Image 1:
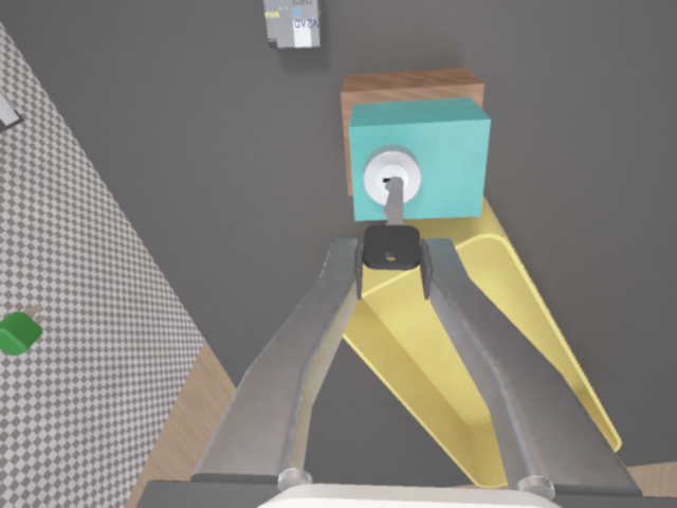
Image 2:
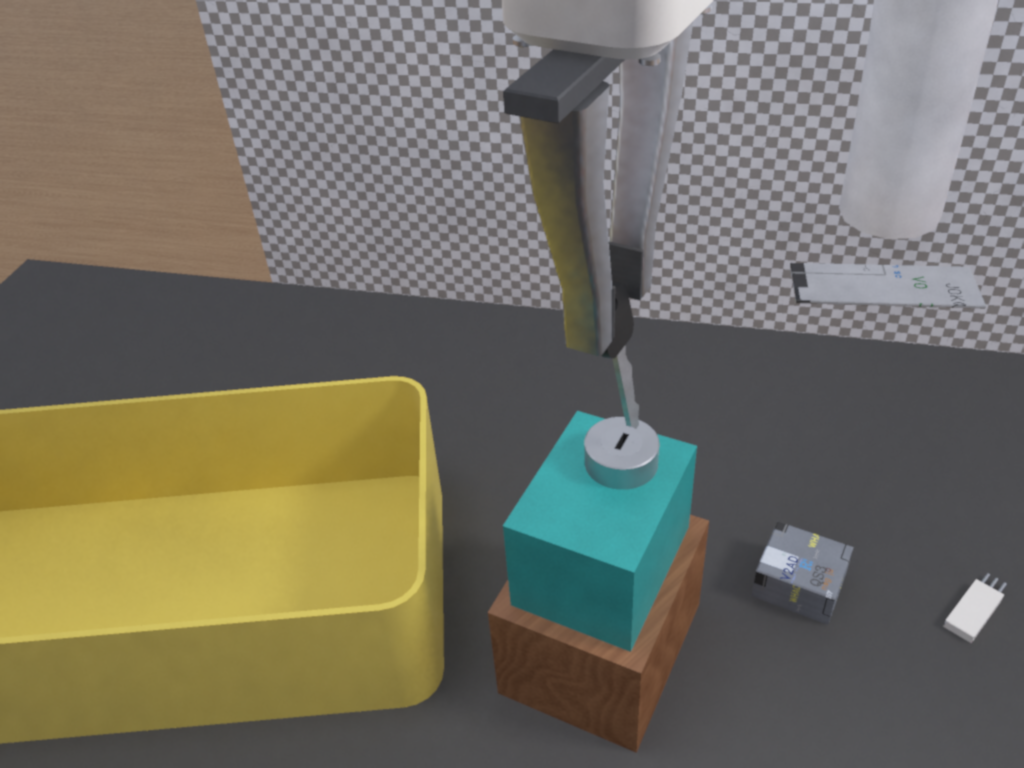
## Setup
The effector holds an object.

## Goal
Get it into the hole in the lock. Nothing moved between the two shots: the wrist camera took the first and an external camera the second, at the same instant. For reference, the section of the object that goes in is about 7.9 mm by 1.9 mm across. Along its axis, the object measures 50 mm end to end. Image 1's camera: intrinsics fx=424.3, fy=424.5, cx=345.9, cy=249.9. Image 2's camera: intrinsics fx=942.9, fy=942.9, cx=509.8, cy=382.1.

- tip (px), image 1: (394,177)
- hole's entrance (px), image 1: (392,180)
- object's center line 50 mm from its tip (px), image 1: (390,266)
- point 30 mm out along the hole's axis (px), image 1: (394,210)
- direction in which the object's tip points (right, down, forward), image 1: [0.10, -0.70, 0.71]
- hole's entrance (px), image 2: (621,441)
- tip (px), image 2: (635,426)
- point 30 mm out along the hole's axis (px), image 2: (623,374)
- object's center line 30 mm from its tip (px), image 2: (619,349)
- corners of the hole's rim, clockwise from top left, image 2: (623,432), (629,434), (620,450), (614,448)
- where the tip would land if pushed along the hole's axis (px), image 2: (634,446)
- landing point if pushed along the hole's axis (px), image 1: (393,169)
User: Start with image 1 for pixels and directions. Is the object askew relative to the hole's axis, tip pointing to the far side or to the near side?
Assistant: near side
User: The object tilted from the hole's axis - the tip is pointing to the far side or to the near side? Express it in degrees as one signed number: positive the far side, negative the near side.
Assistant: -13
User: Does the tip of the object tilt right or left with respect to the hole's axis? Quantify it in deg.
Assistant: right, 4 degrees
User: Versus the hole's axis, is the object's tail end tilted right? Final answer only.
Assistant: no
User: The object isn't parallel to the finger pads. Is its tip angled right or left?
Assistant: right
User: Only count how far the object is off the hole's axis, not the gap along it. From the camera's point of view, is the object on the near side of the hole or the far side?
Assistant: The near side.
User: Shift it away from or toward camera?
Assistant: Away
